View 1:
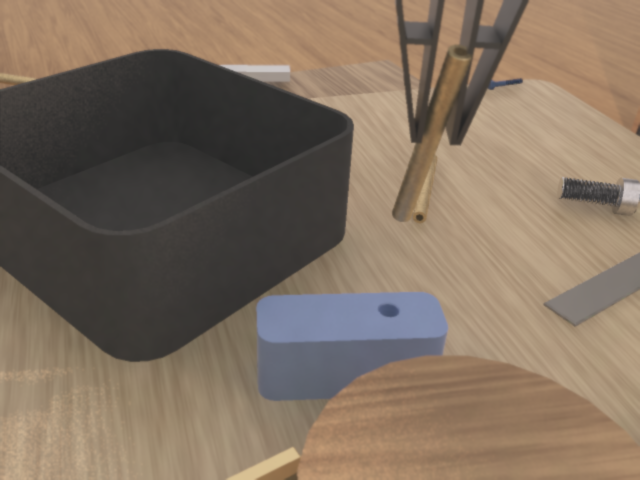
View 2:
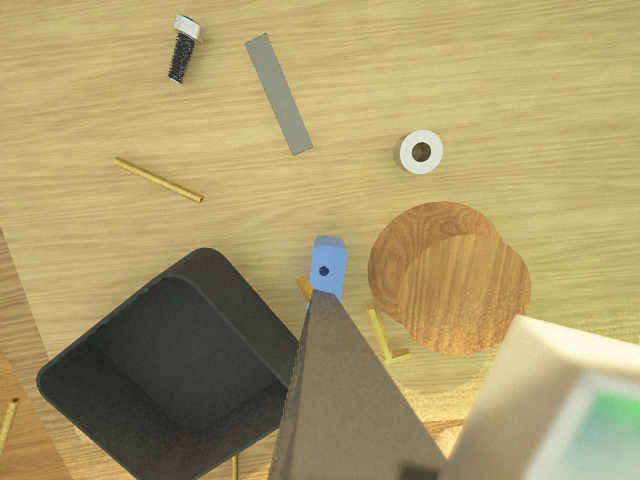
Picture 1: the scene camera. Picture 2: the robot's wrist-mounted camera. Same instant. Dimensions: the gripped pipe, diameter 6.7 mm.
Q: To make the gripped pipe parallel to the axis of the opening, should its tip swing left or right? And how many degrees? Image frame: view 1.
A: Right, 8°
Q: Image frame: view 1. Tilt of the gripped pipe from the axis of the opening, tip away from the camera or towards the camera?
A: Away
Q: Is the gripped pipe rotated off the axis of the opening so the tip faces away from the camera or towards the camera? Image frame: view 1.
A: Away
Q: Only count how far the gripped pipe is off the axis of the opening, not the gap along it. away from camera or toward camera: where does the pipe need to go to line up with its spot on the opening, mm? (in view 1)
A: toward camera, 13.8 mm
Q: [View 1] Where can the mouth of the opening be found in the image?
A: (388, 309)
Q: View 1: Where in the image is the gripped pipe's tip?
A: (401, 214)
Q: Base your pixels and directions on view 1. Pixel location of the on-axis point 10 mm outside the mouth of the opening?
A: (392, 287)
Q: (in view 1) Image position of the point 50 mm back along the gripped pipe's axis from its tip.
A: (444, 97)
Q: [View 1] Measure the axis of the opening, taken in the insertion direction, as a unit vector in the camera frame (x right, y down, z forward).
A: [-0.04, 0.82, 0.56]
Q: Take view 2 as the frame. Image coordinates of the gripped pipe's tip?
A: (301, 281)
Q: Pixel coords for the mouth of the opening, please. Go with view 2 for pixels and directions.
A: (323, 271)
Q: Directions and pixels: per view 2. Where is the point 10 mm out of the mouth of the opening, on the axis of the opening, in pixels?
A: (323, 276)
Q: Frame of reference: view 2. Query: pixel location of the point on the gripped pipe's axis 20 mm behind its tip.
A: (310, 293)
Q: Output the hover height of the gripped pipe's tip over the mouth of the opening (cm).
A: 3.04 cm
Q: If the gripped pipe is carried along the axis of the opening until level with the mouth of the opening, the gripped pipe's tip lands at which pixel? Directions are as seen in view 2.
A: (305, 264)
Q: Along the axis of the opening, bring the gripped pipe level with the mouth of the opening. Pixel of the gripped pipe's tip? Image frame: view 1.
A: (391, 285)
